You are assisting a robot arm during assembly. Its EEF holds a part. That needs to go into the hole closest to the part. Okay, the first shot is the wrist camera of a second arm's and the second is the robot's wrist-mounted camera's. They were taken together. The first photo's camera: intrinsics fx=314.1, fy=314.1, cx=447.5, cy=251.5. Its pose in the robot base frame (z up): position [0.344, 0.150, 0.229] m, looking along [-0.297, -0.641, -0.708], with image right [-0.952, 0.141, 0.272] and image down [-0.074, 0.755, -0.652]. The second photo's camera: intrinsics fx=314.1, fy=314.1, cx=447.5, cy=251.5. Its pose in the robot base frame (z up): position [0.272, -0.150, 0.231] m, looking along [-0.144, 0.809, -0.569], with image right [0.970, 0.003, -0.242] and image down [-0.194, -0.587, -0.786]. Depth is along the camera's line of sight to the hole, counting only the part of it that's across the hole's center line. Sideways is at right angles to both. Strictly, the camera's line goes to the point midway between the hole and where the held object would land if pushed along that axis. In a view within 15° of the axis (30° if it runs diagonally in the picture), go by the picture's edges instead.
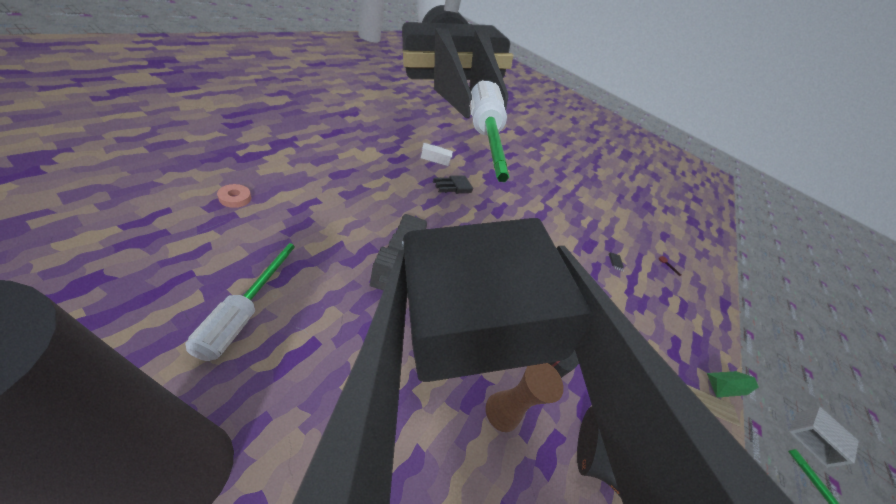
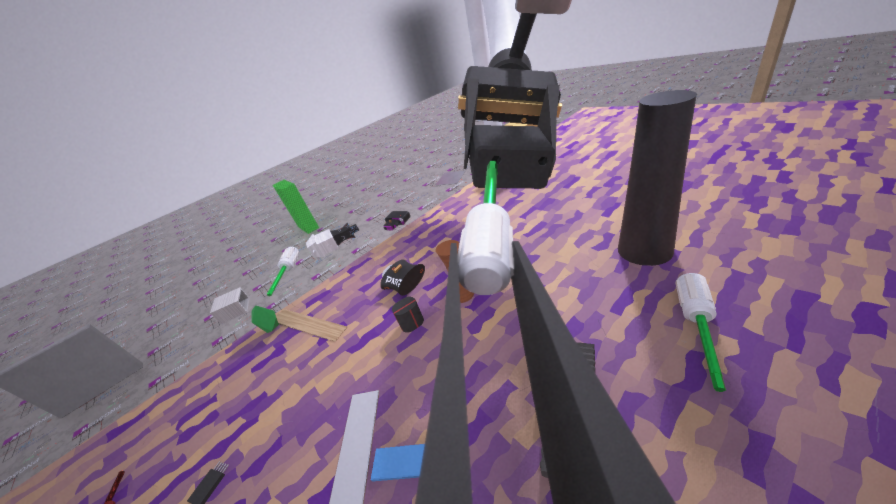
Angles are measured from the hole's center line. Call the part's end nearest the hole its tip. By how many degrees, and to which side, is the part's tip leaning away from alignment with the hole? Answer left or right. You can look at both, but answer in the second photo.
8 degrees, right

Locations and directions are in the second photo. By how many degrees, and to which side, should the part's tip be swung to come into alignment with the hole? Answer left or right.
8 degrees, left

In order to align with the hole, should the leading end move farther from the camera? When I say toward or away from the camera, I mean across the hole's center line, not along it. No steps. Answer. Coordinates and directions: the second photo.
Yes
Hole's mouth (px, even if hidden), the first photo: (502,235)
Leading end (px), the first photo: (503,177)
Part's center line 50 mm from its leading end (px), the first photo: (492,128)
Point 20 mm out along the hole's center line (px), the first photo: (490,205)
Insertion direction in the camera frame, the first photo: [0.16, 0.72, -0.68]
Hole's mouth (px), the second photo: (496,160)
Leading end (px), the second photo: (492,165)
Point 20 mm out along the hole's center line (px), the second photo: (500,173)
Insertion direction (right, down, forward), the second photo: [-0.01, -0.63, 0.77]
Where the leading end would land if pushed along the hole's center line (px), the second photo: (487,147)
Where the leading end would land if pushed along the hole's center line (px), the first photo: (522,217)
